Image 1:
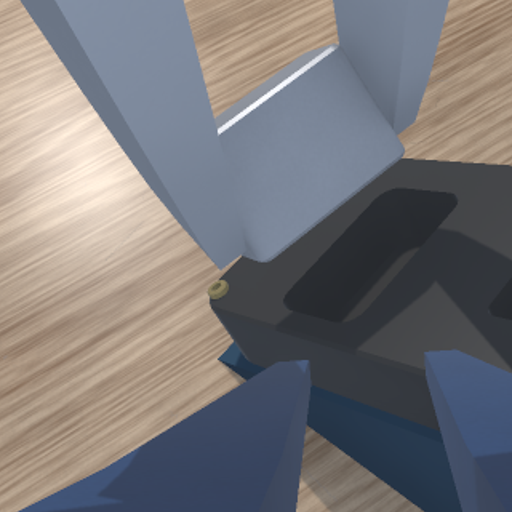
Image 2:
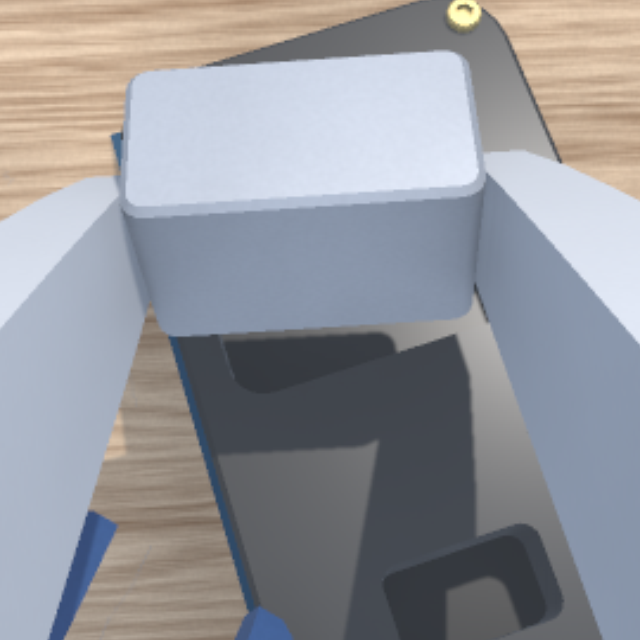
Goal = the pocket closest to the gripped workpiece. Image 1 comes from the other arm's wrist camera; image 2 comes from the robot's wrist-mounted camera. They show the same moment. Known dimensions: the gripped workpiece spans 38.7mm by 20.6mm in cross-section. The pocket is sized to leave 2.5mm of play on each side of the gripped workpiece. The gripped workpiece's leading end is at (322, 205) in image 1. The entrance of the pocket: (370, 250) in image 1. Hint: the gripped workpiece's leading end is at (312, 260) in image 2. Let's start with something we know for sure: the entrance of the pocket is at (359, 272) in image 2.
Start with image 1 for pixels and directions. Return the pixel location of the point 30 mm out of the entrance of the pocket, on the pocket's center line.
(313, 143)
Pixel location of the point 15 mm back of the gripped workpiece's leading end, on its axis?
(282, 146)
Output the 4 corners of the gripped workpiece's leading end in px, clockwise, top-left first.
(241, 254), (369, 154), (406, 153), (267, 263)
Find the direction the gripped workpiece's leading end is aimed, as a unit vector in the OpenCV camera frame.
[0.54, 0.79, 0.30]
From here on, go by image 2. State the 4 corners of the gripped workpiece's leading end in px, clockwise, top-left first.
(169, 209), (450, 191), (467, 315), (164, 335)
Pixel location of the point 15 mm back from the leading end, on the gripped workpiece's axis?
(305, 190)
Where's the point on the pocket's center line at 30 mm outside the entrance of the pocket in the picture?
(360, 194)
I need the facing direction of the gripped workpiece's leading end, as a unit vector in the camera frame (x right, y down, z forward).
[0.06, 0.56, 0.83]
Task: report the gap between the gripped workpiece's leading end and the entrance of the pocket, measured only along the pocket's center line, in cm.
1.9
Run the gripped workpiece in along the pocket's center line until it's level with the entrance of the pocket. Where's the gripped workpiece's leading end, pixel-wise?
(317, 304)
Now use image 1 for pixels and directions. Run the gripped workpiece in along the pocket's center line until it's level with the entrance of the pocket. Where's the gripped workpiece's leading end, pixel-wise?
(359, 272)
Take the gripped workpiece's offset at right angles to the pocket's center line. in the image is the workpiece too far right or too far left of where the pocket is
too far left
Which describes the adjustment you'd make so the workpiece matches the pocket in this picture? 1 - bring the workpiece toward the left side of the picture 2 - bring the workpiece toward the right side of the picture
2
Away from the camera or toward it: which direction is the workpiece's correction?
Away from the camera.
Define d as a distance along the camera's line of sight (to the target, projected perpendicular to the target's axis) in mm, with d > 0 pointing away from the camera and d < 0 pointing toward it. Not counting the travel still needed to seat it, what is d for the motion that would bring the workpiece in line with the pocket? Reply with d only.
6
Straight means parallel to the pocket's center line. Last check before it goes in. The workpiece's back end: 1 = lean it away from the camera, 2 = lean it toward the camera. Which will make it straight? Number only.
2
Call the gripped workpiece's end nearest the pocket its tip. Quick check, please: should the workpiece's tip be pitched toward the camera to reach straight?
No
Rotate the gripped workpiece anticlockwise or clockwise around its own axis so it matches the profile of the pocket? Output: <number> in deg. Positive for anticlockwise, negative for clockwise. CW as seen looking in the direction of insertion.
15
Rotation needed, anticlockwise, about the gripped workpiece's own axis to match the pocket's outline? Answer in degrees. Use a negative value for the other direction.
15
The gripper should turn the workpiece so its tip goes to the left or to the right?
So the tip goes to the left.
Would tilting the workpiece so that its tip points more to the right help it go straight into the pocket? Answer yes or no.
no
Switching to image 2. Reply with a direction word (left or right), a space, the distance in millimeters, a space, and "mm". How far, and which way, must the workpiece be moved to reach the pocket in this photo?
right 6 mm
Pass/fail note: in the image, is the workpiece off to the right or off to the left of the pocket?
Off to the left
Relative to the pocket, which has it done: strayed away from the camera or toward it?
toward
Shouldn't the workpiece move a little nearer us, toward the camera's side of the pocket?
No
